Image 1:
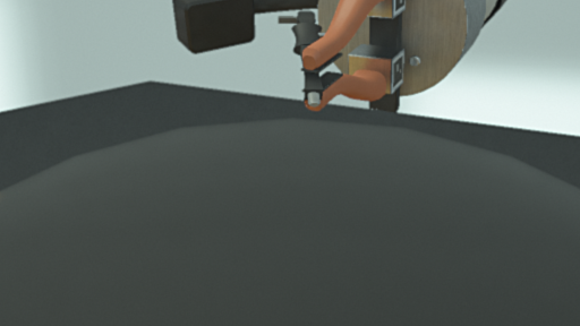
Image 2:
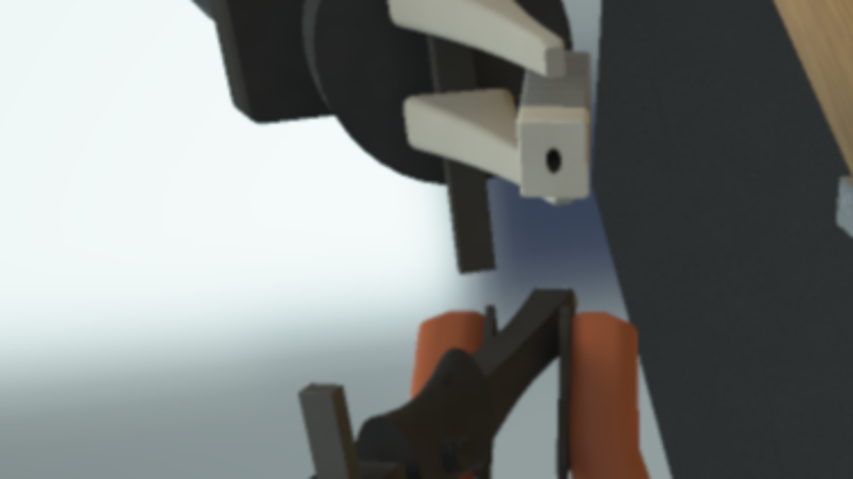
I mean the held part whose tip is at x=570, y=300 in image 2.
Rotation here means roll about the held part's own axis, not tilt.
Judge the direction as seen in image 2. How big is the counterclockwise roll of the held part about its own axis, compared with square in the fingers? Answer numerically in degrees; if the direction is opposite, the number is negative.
4

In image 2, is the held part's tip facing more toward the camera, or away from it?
Away
